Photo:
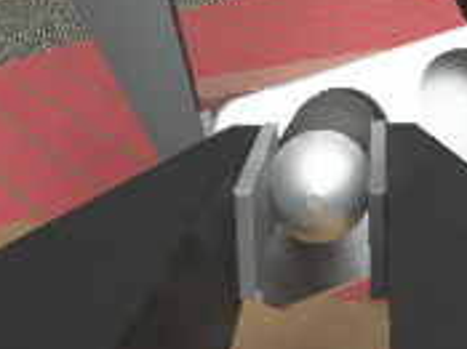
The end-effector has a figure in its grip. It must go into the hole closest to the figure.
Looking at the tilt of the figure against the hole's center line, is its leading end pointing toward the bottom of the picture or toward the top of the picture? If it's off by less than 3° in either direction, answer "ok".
Up
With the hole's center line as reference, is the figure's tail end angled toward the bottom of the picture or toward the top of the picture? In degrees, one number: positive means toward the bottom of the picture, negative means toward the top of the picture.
18
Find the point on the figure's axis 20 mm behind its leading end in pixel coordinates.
(325, 164)
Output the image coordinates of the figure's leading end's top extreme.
(334, 92)
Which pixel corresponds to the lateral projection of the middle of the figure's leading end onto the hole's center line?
(343, 135)
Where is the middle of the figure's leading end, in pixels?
(334, 136)
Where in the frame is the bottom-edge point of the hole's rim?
(341, 190)
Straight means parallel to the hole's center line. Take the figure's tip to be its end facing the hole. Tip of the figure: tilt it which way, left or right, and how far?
9° to the left
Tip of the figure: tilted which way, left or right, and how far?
9° to the right
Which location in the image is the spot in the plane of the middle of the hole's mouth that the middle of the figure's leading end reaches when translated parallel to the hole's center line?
(332, 137)
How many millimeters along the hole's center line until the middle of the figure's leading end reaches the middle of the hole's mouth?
Can't tell exactly from nearly end-on: about 0 to 10 mm. A look from the side would settle it.
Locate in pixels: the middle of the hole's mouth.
(342, 137)
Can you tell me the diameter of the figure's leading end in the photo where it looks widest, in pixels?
87
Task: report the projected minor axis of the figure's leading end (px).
86
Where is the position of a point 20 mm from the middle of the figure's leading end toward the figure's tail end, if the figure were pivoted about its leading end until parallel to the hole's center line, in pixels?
(345, 126)
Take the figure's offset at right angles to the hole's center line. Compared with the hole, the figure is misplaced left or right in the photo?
Left
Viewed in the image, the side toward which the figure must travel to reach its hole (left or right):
Right
